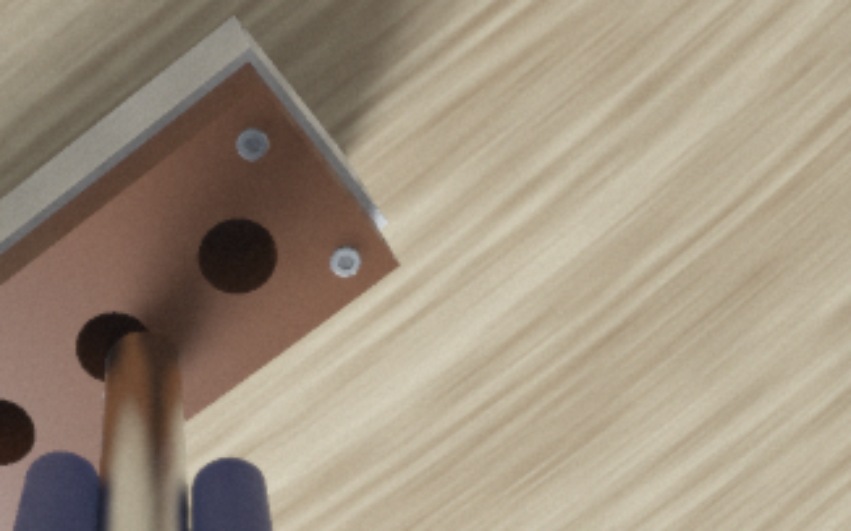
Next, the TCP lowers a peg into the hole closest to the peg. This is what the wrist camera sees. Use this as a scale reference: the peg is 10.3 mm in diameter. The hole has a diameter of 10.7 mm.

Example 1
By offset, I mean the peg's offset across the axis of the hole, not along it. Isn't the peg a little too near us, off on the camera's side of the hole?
No
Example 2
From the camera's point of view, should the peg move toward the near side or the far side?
Toward the near side.
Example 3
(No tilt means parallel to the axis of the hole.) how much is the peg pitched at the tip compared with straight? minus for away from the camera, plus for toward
+4°
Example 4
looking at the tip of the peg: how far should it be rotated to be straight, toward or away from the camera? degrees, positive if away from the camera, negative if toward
+4°
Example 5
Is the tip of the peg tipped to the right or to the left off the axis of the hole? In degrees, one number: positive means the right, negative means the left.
-1
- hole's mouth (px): [114, 348]
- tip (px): [143, 364]
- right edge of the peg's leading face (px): [180, 367]
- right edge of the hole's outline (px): [153, 351]
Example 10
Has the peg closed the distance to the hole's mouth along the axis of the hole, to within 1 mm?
yes
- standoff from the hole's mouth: 0.6 mm
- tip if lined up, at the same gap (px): [114, 349]
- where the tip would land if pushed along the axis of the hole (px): [143, 363]
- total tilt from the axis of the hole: 5 deg
